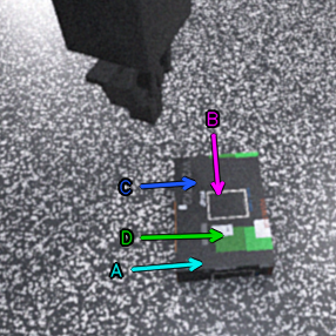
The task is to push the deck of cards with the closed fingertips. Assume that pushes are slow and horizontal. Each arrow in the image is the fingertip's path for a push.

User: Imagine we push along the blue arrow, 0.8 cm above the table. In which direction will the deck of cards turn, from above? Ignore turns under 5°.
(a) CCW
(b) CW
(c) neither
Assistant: b
